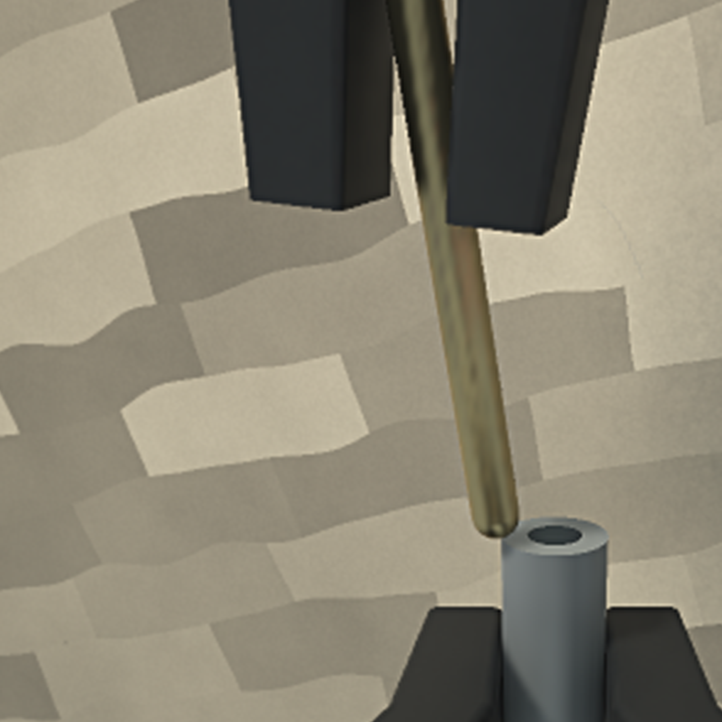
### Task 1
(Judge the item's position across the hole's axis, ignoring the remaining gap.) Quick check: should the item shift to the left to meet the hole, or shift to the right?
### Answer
It should shift to the right.
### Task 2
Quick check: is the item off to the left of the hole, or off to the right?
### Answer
It's off to the left.
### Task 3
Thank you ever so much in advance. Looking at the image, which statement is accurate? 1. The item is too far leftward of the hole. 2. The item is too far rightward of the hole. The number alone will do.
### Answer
1
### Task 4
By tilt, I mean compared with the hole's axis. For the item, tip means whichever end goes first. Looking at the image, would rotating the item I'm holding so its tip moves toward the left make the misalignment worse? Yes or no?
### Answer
No
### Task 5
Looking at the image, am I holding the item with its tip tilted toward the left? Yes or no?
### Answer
No
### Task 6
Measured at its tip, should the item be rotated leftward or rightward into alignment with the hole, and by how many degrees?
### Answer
Leftward, 8°
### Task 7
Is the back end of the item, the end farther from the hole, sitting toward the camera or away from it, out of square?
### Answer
Away from it
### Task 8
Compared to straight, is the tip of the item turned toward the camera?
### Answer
Yes
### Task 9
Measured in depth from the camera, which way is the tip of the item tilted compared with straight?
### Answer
Toward the camera
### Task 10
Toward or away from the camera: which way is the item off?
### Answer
Toward the camera
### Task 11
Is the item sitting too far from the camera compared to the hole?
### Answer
No
